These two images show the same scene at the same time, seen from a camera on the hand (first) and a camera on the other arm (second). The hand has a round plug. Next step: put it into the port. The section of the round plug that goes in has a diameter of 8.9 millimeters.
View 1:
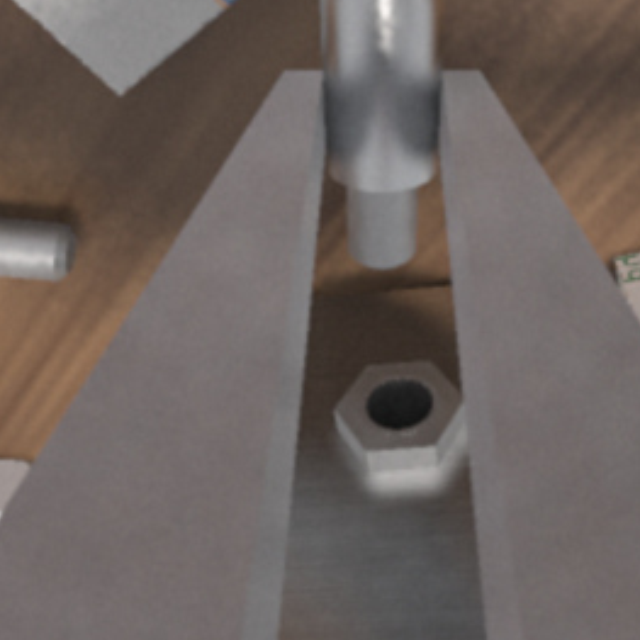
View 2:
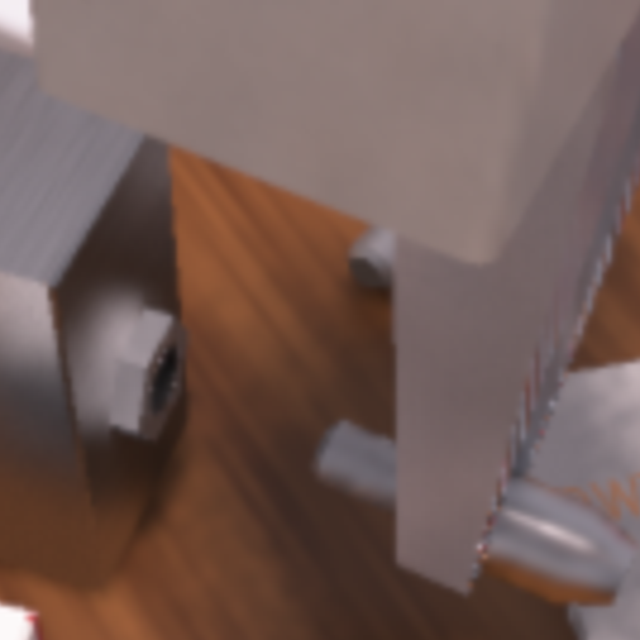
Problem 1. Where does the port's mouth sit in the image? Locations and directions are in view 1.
(399,403)
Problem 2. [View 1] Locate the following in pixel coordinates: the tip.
(382,255)
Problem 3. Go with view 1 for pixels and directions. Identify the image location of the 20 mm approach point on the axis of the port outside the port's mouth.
(383,292)
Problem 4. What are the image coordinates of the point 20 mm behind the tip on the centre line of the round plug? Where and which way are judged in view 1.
(382,119)
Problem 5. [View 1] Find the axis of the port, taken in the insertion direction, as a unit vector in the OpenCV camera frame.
[0.11, 0.85, 0.51]
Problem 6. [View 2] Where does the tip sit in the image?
(323,447)
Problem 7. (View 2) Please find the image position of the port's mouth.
(164,380)
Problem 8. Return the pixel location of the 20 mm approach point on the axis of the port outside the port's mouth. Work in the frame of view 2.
(305,421)
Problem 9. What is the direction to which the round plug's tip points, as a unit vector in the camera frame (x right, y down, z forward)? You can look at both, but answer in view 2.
[-0.91, -0.39, 0.15]
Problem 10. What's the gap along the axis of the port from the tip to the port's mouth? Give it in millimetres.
22.6 mm
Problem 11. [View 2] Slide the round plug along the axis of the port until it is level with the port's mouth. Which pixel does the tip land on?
(165,401)
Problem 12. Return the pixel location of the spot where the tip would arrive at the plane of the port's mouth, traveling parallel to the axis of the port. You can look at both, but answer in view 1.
(399,380)
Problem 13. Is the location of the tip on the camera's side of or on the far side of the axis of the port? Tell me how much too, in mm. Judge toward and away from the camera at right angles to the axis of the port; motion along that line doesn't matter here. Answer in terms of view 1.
4.4 mm to the far side
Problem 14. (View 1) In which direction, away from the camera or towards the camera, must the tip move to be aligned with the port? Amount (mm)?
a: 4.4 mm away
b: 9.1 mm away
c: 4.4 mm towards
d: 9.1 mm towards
c
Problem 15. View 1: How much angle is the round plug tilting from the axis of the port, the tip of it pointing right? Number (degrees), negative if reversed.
-7
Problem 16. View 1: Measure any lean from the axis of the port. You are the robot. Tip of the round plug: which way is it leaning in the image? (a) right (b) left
b
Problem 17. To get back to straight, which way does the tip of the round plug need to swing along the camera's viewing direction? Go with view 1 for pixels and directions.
Away from the camera
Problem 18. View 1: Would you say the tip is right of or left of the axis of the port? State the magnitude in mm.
0.5 mm right
